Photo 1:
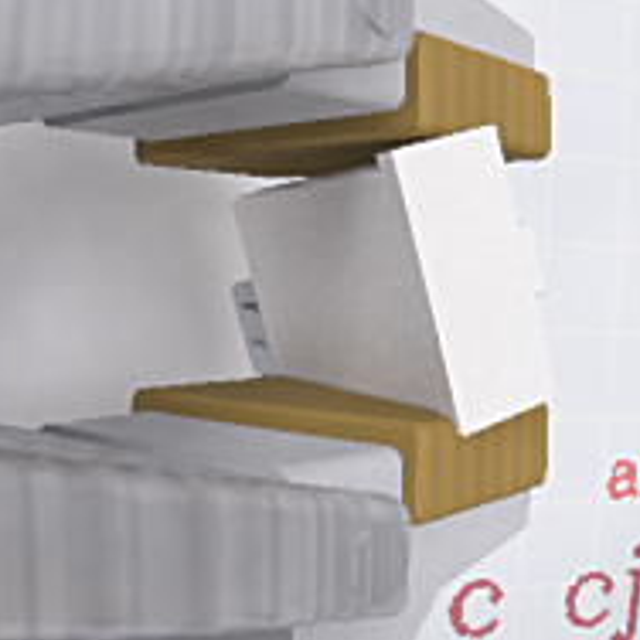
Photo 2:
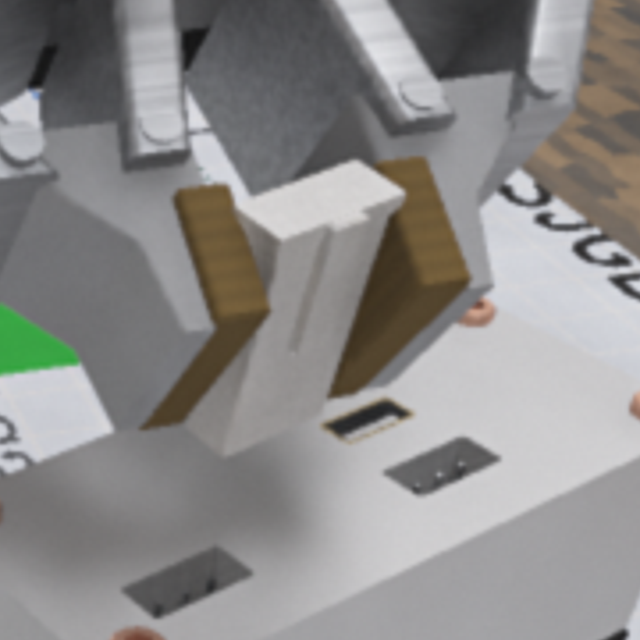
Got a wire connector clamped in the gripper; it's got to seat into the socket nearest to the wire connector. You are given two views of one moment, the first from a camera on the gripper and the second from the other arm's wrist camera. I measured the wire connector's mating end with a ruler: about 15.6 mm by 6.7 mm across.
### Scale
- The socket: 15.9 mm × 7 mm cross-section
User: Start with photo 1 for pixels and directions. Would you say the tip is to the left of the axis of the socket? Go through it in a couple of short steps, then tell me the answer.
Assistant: Tip at (288, 277), socket at (281, 349)
Gap along the axis ≈ 19.0 mm
Pushed straight in, it lands at (241, 274)
Its miss has a component of 40.2 px to the left
Scale that way ≈ 9.47 px/mm
Offset = 40.2 / 9.47 = 4.2 mm
Final answer: Yes
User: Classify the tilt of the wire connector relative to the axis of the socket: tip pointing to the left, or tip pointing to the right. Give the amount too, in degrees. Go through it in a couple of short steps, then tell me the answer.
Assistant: Tip at (288, 277)
20 mm back along its center line: (402, 278)
If it were straight, that would be at (366, 282)
The difference has a component of 37.2 px to the right
At about 14.15 px/mm, that's 37.2 / 14.15 = 2.6 mm
Its back end leans asin(2.6 / 20) = 7° that way, so its tip points to the left
Final answer: Left, 7 deg
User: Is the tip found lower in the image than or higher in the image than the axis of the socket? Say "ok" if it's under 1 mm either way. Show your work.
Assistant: Tip at (288, 277), socket at (281, 349)
Gap along the axis ≈ 19.0 mm
Pushed straight in, it lands at (241, 274)
Its miss has a component of 75.6 px toward the top of the picture
Scale that way ≈ 9.72 px/mm
Offset = 75.6 / 9.72 = 7.8 mm
Final answer: Higher
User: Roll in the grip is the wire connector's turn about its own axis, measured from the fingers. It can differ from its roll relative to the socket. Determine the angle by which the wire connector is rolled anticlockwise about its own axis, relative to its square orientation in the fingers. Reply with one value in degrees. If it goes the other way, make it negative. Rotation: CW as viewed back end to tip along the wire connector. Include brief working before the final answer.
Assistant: Across its tip, its midline runs from (264, 188) to (312, 365)
Square in the fingers, that would run from (289, 185) to (287, 369)
So it's rolled about 17° anticlockwise
Final answer: 17
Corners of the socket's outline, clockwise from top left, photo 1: (228, 285), (292, 266), (332, 411), (270, 432)
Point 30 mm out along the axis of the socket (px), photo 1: (380, 382)
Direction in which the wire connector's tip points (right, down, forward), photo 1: [-0.41, 0.00, 0.91]
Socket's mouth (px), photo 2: (187, 581)
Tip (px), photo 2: (253, 421)
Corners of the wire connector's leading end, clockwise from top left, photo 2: (183, 427), (284, 384), (323, 415), (221, 460)
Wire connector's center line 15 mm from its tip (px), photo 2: (285, 315)
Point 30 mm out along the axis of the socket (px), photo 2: (222, 368)
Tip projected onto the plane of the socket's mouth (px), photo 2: (229, 549)
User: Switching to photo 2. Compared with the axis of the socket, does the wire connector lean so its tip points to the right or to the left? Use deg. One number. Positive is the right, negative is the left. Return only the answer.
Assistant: -5
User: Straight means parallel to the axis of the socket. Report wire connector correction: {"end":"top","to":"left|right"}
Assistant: {"end":"top","to":"left"}
